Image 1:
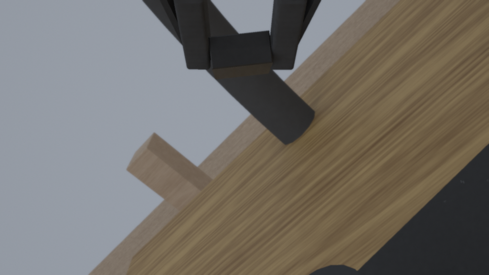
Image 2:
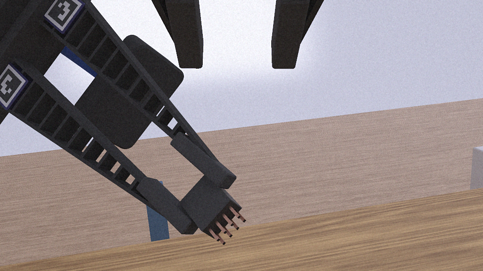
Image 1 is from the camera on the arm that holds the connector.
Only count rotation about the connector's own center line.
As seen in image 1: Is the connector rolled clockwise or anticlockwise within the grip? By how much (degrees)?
anticlockwise, 6.6°
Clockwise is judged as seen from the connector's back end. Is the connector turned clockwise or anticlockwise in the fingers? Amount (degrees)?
anticlockwise, 6.6°
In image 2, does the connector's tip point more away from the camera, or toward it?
toward
